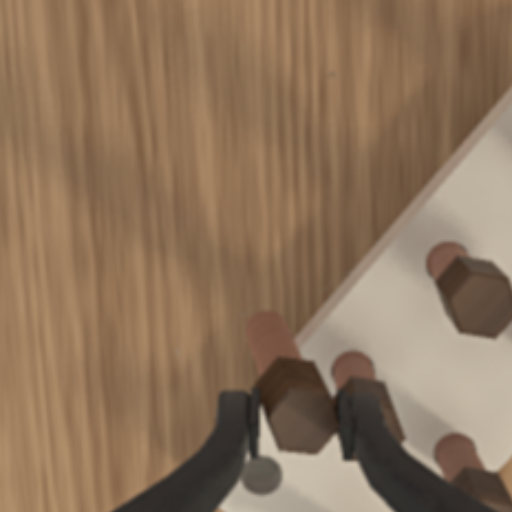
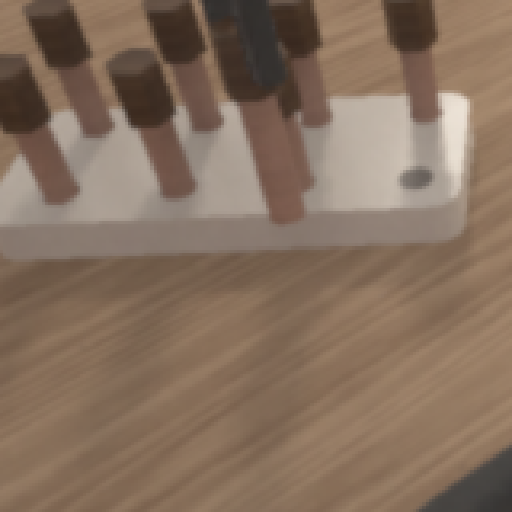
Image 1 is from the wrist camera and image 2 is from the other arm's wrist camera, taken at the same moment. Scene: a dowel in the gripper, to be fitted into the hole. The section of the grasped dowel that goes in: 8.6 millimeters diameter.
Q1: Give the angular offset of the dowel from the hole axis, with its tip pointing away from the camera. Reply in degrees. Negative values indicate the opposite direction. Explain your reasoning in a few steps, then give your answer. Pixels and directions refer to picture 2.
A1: If it were straight, the dowel would be seen about 52° from end-on
It's seen about 60° from end-on
Its back end leans 60 - 52 = 8° further from the camera, so its tip points nearer to the camera
Answer: -8

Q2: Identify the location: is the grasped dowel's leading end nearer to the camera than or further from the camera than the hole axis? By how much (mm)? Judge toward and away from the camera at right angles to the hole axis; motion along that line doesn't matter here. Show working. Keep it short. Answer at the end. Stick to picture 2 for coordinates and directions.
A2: Picture 2: tip at x=287, y=215, hole at x=415, y=178
Picture 1: tip at x=266, y=330, hole at x=261, y=475
Let g be the gap along the axis, d the offset away from picture 2's camera, and s the offset to the right in picture 2
s ≈ -32.3 mm
In picture 2 it looks -3.4 mm out along the axis: 0.79 g + 0.61 d + 0.05 s = -3.4
In picture 1 it looks 1.0 mm across the axis (right is positive): 0.92 d - 0.39 s = 1.0
Solving: g = 7.5 mm, d = -12.6 mm
Answer: 12.6 mm nearer
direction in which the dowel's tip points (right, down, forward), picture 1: [-0.11, -0.25, 0.96]
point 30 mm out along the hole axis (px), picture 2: x=397, y=80
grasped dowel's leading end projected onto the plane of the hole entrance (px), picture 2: x=294, y=237
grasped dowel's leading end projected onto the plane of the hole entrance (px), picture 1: x=266, y=321

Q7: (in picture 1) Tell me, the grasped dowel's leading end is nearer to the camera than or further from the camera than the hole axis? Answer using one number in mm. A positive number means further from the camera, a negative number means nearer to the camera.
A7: -34.7

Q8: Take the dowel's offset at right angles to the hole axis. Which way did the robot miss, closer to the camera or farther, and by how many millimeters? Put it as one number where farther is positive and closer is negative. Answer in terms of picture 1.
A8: -34.7 mm
